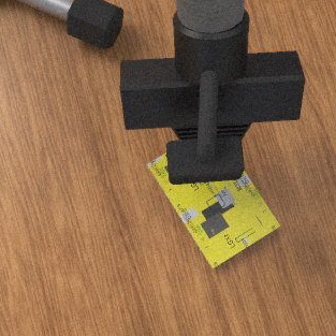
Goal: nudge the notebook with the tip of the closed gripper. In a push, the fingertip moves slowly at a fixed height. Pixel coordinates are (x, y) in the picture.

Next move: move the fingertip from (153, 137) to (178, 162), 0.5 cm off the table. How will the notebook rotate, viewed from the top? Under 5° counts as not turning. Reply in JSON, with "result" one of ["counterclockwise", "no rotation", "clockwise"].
{"result": "no rotation"}
